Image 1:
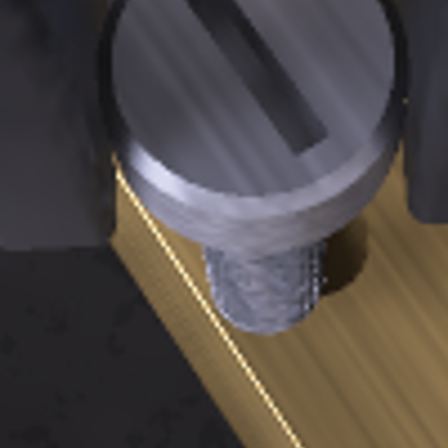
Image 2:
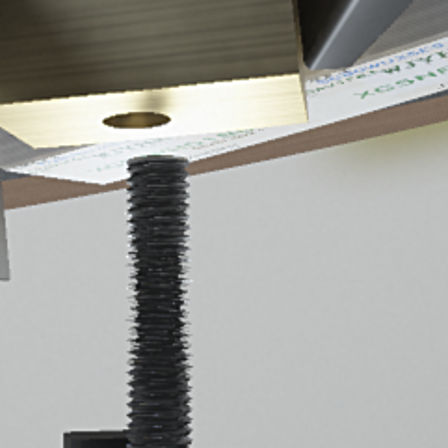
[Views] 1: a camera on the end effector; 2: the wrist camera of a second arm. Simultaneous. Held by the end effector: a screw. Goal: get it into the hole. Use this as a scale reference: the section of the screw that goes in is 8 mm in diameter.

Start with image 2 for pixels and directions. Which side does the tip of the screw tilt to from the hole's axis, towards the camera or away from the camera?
Towards
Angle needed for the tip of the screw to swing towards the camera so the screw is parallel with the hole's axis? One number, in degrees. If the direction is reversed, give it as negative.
-3
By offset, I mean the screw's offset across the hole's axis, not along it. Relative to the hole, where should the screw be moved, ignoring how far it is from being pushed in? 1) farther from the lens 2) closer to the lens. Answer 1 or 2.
2
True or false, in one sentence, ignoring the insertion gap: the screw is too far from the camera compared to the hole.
True, it is too far from the camera.
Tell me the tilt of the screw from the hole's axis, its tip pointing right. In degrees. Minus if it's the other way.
+1
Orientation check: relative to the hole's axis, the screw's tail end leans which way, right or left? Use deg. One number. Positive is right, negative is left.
-1
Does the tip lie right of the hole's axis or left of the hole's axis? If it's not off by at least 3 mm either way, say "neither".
neither
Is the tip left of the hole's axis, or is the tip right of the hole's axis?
Right
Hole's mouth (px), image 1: (311, 240)
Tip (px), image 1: (266, 279)
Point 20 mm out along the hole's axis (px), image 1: (330, 159)
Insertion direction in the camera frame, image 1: [0.03, 0.30, 0.95]
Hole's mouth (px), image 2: (136, 121)
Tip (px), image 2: (157, 159)
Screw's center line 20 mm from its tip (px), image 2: (159, 326)
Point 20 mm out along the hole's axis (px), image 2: (141, 292)
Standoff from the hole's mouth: 3.8 mm
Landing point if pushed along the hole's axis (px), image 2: (156, 129)
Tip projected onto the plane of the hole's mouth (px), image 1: (264, 291)
